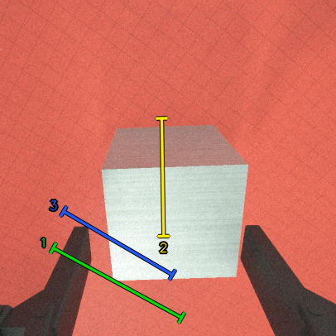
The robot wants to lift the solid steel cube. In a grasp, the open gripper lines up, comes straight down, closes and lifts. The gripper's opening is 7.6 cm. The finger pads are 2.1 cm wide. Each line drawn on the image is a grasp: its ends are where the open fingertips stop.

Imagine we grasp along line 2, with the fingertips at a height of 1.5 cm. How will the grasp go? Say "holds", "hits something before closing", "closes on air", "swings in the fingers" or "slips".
holds
